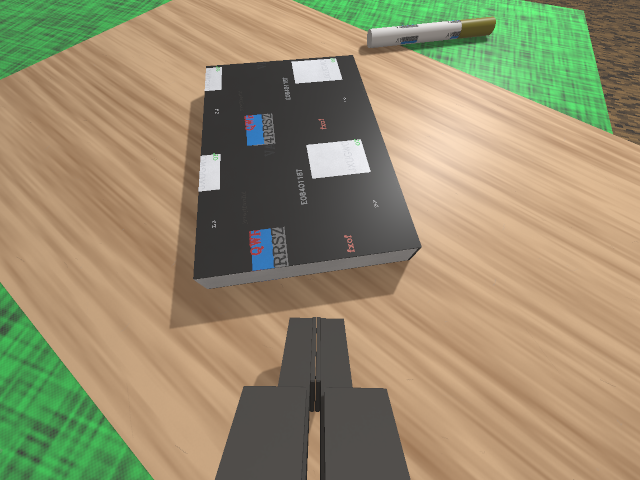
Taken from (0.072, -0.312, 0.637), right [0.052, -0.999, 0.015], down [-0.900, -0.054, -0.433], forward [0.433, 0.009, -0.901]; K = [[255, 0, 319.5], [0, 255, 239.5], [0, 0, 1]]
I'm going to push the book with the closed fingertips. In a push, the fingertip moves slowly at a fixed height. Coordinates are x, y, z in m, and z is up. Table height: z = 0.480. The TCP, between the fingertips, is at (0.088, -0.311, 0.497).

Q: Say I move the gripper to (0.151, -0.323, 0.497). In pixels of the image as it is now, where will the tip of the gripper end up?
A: (341, 225)

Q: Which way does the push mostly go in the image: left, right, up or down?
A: up

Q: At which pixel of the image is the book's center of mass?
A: (294, 149)

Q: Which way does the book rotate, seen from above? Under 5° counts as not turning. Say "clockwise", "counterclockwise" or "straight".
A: counterclockwise
